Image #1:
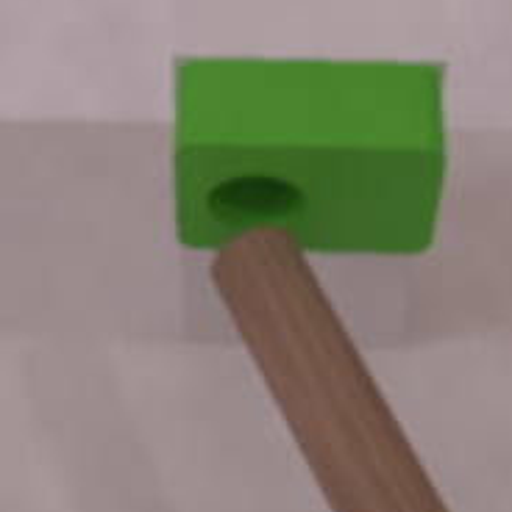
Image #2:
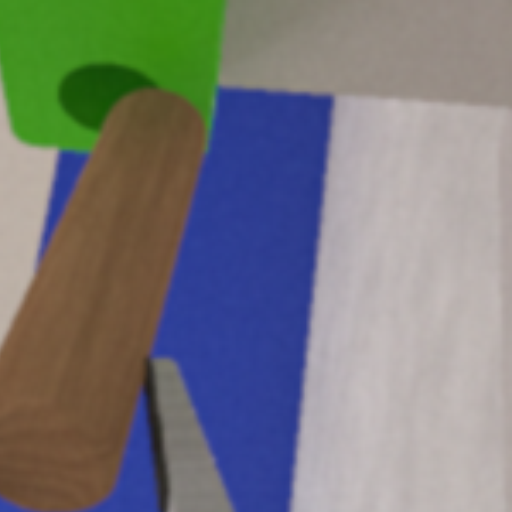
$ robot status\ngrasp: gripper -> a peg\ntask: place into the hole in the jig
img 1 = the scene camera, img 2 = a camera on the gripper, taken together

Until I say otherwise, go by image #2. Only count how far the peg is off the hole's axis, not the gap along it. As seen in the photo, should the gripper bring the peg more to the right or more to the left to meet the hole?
It should bring it more to the left.
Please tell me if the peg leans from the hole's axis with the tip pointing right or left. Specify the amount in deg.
right, 5°
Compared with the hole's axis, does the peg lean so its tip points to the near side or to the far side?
far side
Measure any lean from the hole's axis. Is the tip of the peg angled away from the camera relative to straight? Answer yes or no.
yes
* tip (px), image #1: x=248, y=250
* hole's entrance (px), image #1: x=256, y=203
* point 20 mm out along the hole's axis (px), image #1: x=255, y=263
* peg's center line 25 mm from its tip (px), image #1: x=285, y=319
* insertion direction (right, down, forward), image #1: [0.04, -0.77, 0.64]
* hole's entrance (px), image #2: x=110, y=100
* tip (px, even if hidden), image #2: x=156, y=133
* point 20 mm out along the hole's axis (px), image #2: x=97, y=161
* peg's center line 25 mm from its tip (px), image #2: x=139, y=178
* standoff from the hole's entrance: 0.0079 m
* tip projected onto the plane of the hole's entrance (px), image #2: x=160, y=109
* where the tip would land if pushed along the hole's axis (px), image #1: x=249, y=227
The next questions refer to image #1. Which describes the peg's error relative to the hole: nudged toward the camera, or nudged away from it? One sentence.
It's nudged away from the camera.
